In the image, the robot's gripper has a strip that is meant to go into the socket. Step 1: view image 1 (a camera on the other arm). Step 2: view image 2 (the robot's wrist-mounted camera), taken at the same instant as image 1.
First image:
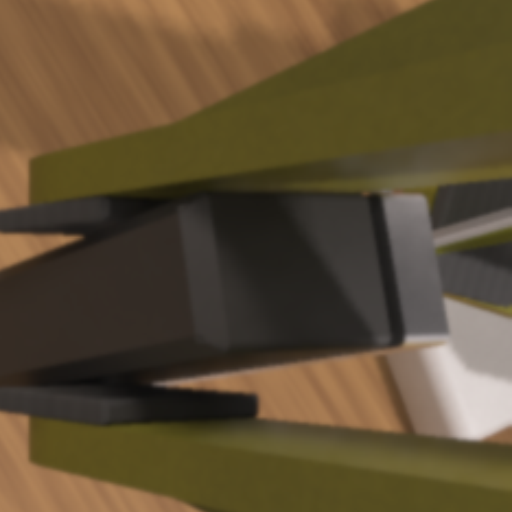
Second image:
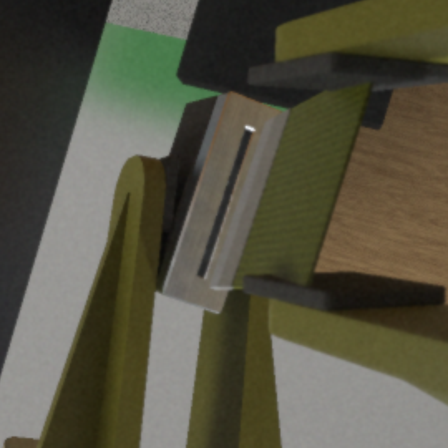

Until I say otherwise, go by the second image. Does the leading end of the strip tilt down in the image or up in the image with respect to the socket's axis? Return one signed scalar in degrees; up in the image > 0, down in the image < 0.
-8
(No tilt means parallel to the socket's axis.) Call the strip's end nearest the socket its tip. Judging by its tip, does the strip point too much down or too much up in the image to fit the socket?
down
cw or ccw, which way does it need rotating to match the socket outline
ccw
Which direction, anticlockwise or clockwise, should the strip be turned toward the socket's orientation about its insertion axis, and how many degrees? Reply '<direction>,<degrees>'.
anticlockwise,3
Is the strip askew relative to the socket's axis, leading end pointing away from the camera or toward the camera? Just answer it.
away
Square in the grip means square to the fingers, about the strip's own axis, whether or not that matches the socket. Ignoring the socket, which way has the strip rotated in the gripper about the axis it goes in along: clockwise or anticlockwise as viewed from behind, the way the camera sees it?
clockwise
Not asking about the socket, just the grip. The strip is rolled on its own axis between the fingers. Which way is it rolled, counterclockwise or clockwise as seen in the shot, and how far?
Clockwise, 21°
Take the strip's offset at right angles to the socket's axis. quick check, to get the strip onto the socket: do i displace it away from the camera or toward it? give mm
away from the camera, 7.2 mm
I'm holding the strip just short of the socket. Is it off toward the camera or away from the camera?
It's off toward the camera.
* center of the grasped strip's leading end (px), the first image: (422, 238)
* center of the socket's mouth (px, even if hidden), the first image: (253, 308)
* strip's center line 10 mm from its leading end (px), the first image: (480, 230)
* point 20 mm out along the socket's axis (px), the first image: (405, 304)
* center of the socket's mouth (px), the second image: (225, 202)
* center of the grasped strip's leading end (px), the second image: (240, 203)
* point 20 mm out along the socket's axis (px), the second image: (275, 205)
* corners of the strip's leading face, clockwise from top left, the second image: (264, 123), (269, 125), (214, 287), (209, 285)
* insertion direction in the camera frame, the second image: [-0.18, 0.00, 0.98]
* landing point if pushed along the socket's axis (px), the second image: (191, 200)
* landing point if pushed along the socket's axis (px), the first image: (258, 238)
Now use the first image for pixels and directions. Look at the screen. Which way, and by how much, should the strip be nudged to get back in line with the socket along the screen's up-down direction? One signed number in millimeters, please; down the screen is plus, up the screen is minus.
+7.1 mm
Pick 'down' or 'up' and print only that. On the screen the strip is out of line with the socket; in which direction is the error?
up
